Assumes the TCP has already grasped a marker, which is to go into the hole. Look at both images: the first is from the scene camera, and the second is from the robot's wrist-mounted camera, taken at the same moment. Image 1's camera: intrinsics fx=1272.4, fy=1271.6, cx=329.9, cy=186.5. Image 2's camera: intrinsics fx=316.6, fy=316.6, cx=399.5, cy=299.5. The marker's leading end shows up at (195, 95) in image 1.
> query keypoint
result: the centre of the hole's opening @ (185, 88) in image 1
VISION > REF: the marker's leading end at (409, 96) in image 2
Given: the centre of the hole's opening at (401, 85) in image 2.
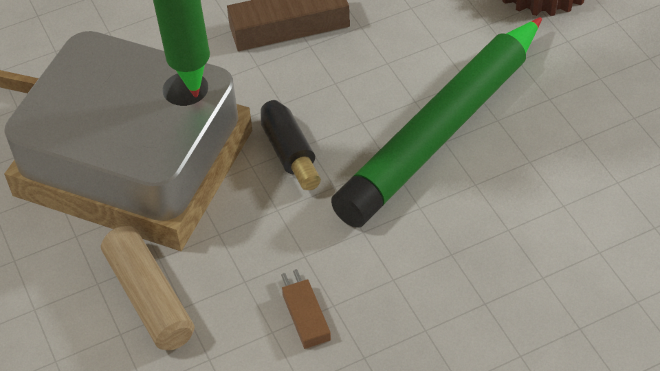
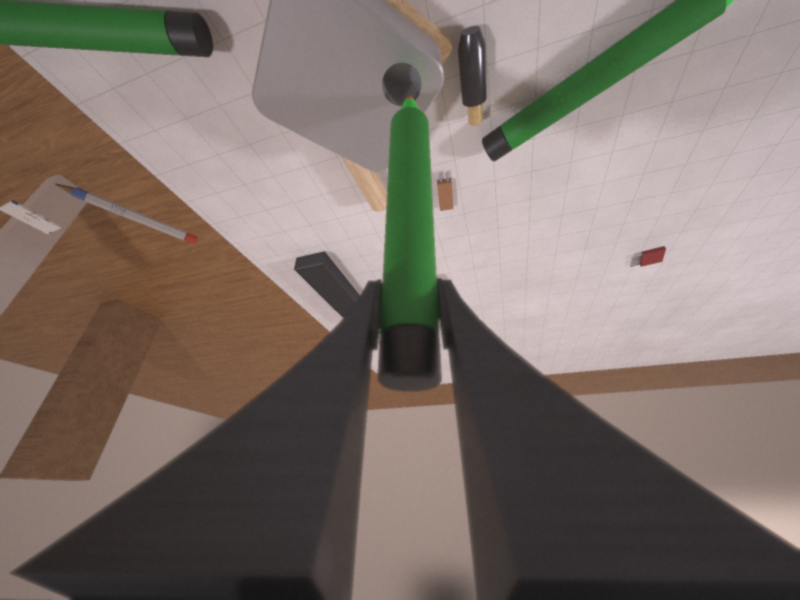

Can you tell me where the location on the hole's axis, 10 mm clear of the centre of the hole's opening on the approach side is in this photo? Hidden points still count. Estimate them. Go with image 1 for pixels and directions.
(182, 72)

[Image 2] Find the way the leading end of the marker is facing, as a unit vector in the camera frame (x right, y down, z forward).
[0.02, -0.87, 0.50]

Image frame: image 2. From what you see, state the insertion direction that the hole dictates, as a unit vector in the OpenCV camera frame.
[0.00, -0.85, 0.53]

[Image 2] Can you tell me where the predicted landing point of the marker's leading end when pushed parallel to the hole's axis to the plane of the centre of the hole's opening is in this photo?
(409, 96)

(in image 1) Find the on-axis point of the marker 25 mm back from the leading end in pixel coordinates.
(187, 55)

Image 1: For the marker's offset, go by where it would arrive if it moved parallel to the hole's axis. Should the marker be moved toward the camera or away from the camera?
away from the camera

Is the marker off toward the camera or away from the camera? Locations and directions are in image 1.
toward the camera

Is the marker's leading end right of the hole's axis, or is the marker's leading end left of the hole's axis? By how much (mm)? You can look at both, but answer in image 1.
3.7 mm right

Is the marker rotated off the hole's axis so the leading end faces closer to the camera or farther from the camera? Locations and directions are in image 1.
farther

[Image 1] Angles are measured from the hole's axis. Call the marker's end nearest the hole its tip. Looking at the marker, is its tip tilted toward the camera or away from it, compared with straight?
away

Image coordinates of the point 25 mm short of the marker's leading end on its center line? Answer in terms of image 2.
(409, 126)

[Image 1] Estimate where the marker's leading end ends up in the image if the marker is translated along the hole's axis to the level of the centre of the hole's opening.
(195, 95)

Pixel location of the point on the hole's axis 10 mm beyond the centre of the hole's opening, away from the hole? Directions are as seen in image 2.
(401, 96)
